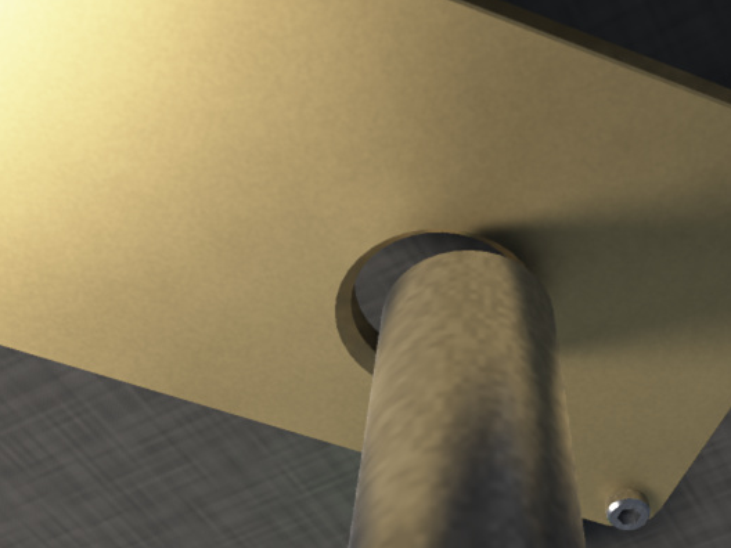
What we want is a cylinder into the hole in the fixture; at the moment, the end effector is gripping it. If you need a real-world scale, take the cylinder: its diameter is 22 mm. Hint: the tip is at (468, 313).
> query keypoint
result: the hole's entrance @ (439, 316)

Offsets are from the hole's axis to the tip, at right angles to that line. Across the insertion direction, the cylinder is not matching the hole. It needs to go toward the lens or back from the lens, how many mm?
Back from the lens, 3.0 mm.
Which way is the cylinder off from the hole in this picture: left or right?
right
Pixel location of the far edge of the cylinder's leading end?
(466, 370)
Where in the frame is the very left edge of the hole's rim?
(349, 314)
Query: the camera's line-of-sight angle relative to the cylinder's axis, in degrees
41°
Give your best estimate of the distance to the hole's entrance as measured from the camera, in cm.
11.6 cm
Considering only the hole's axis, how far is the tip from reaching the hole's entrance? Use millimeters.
2.8 mm
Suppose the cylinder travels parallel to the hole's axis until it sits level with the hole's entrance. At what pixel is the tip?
(468, 298)
